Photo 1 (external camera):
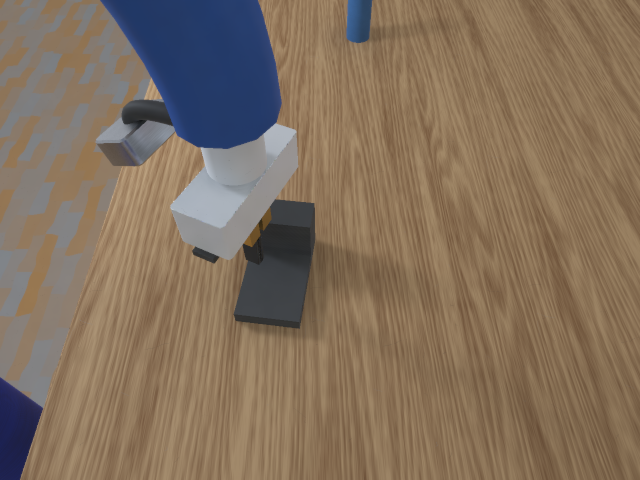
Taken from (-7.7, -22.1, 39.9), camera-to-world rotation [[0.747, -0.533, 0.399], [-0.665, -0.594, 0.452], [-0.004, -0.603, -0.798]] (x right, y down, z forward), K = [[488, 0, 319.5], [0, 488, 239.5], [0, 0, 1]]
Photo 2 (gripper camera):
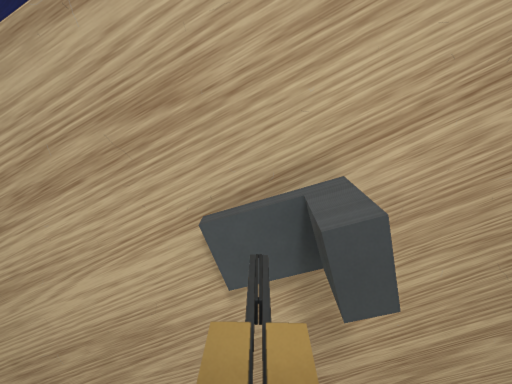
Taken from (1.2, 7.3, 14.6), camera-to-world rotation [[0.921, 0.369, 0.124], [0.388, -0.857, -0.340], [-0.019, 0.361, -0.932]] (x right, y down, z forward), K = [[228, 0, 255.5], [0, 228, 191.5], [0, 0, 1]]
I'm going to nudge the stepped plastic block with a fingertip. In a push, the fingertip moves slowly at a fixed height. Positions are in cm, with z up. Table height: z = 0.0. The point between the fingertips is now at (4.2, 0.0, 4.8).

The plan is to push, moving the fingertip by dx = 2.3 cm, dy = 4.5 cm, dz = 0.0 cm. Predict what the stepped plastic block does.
It slides, and turns clockwise by about 15° (seen from above).
